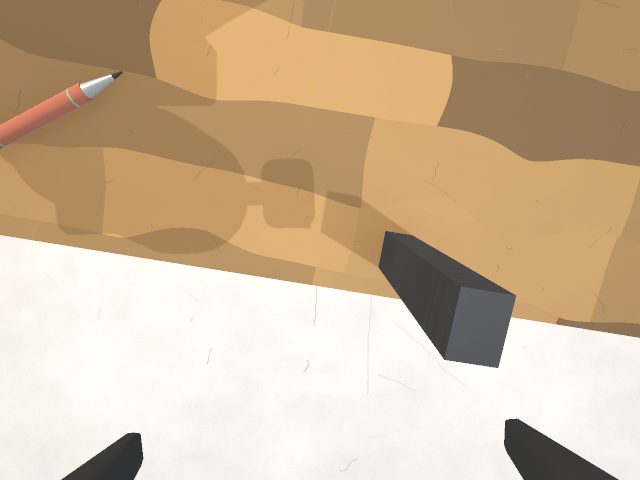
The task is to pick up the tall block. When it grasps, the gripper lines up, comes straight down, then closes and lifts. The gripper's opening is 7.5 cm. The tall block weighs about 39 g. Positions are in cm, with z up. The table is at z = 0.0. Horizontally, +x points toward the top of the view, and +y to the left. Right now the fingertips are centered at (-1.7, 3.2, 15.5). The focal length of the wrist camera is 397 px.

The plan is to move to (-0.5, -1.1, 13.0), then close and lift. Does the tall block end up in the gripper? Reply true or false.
false

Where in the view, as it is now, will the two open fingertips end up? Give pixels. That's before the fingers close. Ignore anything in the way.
(346, 343) and (627, 333)

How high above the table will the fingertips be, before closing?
13.0 cm

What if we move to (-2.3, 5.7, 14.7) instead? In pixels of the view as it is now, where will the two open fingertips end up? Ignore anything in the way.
(50, 450) and (381, 437)

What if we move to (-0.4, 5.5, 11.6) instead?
(120, 320) and (372, 311)
